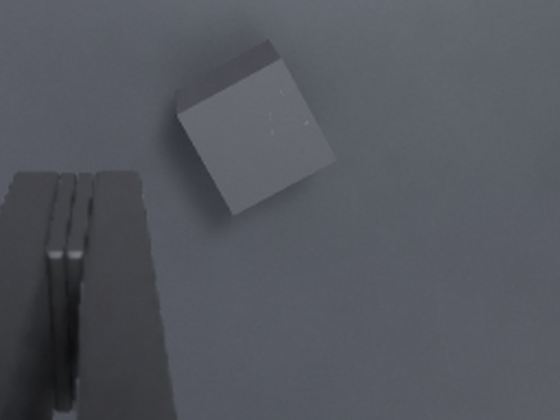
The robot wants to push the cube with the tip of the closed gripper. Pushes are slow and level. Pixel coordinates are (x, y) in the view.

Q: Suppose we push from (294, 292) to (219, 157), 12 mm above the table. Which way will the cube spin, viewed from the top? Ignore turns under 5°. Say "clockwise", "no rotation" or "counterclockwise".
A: clockwise
